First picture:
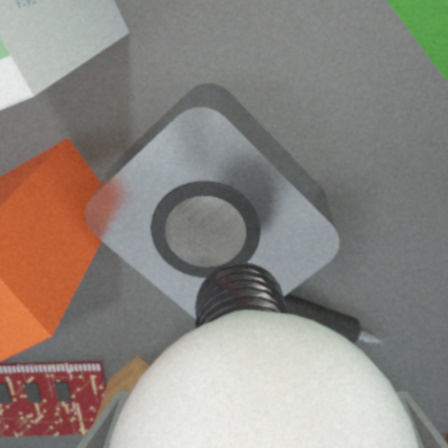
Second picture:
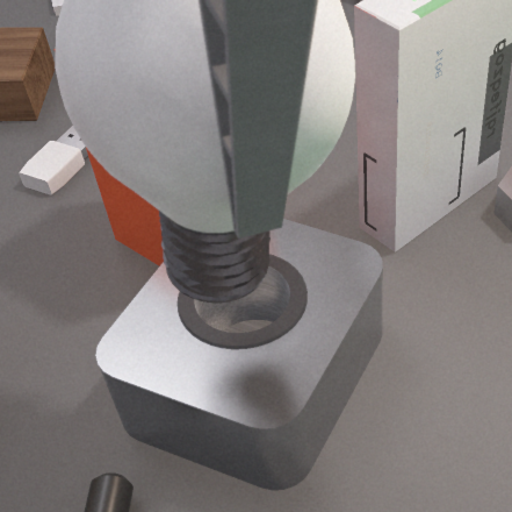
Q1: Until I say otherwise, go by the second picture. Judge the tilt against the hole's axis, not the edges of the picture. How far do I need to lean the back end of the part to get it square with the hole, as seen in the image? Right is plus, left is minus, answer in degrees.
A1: -6°

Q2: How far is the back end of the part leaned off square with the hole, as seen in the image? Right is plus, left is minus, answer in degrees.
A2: 6°

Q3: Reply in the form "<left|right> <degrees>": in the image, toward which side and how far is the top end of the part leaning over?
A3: right 6

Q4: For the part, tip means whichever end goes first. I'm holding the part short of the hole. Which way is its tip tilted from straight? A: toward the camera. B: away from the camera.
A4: B

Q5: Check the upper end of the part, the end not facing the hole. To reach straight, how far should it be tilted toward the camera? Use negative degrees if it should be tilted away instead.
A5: -5°

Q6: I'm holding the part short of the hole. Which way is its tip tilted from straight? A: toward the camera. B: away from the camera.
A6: B

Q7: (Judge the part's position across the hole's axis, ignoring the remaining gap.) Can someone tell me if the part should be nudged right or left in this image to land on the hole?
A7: It should be nudged right.

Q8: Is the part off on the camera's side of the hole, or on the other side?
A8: the camera's side

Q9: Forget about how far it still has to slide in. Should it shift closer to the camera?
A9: No
